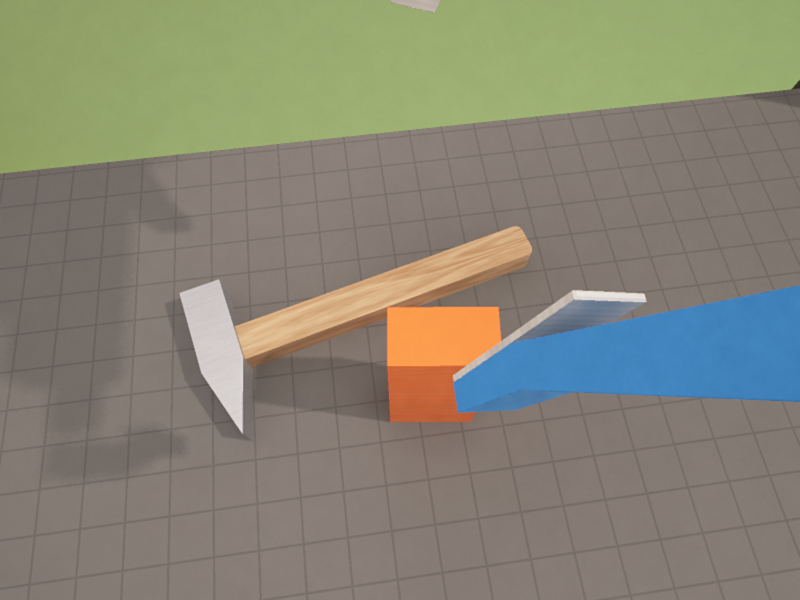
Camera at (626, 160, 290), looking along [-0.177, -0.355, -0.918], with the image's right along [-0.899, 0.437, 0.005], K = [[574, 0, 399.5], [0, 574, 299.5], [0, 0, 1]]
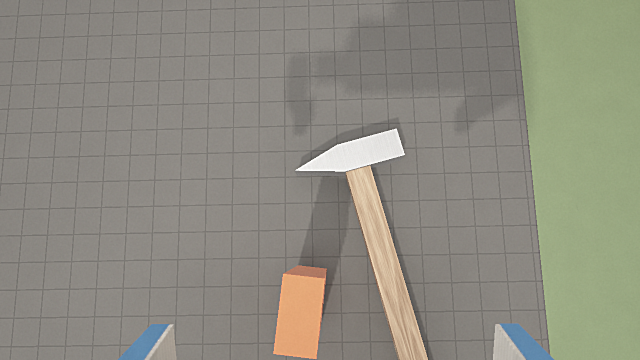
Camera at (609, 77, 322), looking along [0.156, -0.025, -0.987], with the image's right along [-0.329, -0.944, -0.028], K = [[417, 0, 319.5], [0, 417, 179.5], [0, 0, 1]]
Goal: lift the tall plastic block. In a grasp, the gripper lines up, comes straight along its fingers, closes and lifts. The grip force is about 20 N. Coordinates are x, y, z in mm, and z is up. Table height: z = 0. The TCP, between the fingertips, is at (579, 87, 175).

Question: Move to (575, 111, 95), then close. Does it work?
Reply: Yes

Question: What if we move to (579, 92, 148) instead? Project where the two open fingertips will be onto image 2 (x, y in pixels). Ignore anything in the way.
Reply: (188, 330) and (456, 330)
